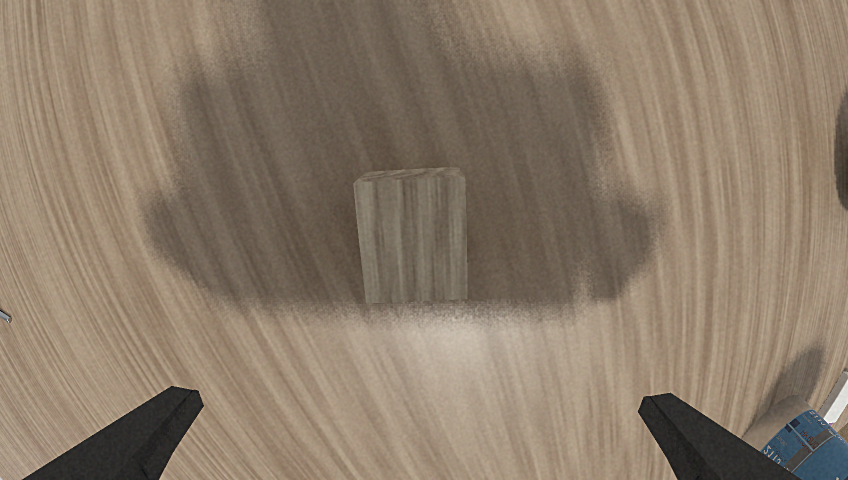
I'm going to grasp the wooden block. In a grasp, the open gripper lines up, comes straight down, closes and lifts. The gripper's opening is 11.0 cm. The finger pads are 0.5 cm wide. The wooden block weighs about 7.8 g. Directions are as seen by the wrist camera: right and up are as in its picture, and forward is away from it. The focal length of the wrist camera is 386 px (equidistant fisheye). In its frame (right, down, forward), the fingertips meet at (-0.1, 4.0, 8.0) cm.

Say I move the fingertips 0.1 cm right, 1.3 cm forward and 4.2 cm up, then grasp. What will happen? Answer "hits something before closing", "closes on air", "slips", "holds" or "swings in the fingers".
holds

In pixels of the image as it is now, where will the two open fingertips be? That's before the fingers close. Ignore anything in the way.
(220, 230) and (629, 236)
